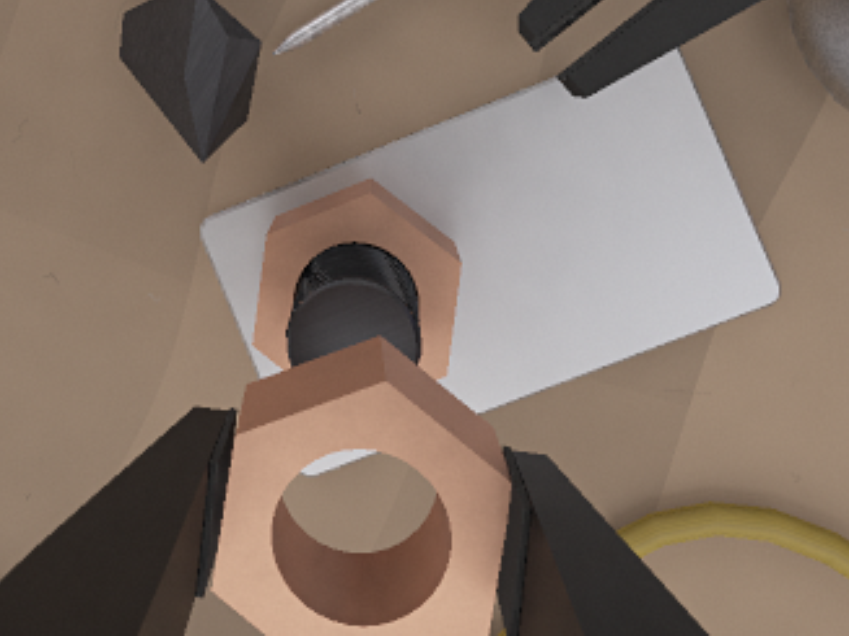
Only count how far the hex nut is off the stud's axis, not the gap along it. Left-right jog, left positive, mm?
2.0 mm

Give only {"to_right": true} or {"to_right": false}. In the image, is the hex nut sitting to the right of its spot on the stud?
{"to_right": true}

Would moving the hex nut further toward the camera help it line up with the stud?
Yes

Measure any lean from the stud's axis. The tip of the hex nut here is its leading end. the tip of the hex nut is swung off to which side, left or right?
left

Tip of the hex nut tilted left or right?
Left
